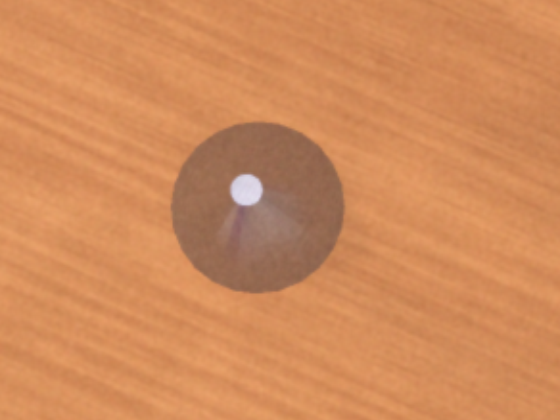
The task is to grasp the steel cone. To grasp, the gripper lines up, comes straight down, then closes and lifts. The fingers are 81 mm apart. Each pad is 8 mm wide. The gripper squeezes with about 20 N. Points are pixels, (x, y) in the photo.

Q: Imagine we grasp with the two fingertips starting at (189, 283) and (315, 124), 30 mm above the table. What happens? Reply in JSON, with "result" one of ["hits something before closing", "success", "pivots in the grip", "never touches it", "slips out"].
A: {"result": "slips out"}
